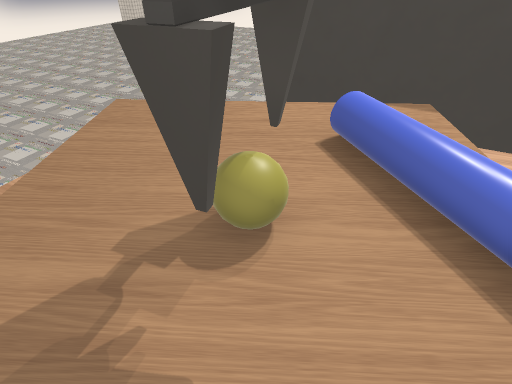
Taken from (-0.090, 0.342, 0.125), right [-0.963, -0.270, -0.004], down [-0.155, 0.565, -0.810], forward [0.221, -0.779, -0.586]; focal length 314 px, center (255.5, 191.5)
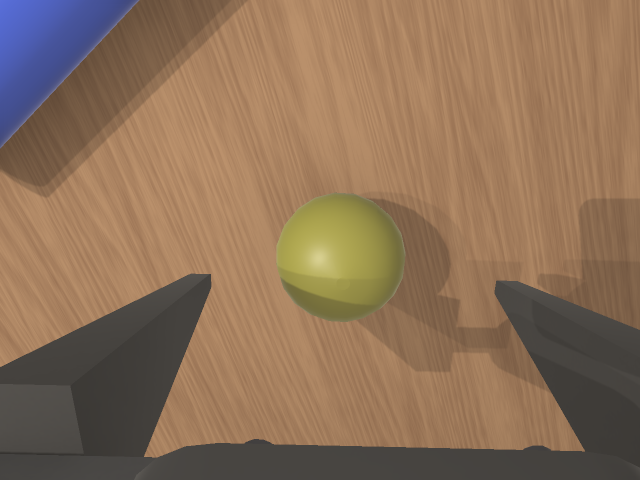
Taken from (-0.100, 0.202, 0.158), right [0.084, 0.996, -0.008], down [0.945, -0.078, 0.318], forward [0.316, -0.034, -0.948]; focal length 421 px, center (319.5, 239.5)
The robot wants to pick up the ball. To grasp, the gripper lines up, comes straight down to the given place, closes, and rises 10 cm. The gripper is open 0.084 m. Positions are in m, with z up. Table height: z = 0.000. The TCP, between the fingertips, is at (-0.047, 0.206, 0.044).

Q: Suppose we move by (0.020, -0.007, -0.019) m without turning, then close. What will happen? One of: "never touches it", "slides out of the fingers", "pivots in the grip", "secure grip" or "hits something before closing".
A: slides out of the fingers

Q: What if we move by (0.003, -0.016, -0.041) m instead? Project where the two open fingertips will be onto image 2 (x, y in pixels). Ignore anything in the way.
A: (198, 246) and (412, 251)

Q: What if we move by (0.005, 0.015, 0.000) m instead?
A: (264, 290) and (546, 297)

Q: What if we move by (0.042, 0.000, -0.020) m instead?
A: (243, 360) and (469, 365)

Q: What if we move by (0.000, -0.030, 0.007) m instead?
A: (101, 299) and (398, 306)
